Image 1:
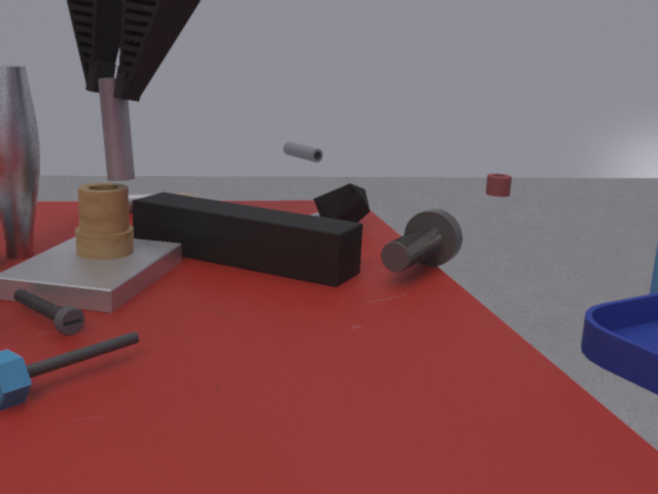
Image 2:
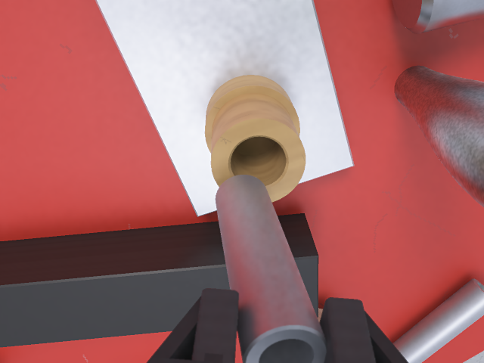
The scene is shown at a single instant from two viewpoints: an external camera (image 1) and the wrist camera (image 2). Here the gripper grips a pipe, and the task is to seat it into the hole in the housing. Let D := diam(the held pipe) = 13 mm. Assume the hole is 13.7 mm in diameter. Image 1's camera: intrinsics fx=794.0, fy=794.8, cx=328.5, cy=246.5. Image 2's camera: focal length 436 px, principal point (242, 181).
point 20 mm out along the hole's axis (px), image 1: (102, 145)
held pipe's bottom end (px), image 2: (241, 198)
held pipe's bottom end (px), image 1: (121, 179)
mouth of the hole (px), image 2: (258, 163)
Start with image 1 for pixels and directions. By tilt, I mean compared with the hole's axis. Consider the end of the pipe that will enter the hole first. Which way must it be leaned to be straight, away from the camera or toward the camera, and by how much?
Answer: Away from the camera, 4°
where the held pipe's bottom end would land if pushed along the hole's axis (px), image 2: (241, 191)
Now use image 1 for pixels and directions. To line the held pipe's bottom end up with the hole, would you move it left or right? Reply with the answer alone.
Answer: left
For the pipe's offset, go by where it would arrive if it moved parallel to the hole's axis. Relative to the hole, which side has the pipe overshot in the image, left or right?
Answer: Right
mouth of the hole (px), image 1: (103, 187)
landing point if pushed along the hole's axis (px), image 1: (121, 186)
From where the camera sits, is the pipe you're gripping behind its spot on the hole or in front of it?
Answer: Behind
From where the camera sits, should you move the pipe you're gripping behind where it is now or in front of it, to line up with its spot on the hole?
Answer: In front
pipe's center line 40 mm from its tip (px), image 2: (275, 319)
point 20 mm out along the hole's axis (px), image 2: (266, 205)
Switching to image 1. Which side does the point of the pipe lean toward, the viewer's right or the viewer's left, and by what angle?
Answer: The viewer's right, 4°
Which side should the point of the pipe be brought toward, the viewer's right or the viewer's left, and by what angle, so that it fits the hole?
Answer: The viewer's left, 4°
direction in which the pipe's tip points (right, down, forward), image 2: [-0.14, -0.46, 0.88]
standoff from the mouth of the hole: 3.5 mm
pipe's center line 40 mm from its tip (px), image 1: (113, 95)
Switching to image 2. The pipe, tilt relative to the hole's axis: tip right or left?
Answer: left
